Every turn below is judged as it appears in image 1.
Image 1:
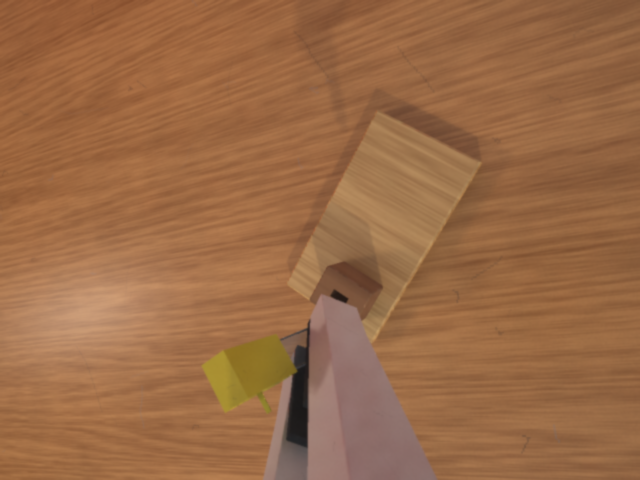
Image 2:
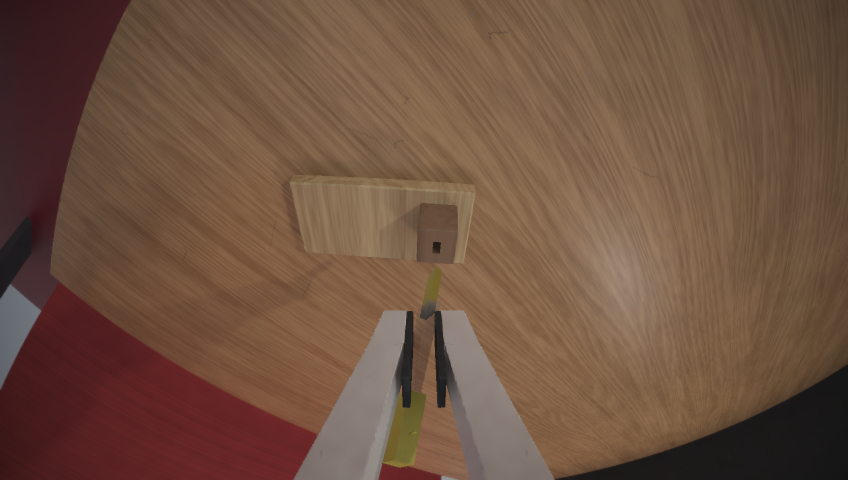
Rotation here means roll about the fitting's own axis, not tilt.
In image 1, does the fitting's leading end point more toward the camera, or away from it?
away

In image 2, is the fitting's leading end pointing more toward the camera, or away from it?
away

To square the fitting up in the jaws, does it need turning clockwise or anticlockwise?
anticlockwise

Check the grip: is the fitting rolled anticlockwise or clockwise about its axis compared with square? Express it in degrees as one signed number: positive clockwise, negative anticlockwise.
27
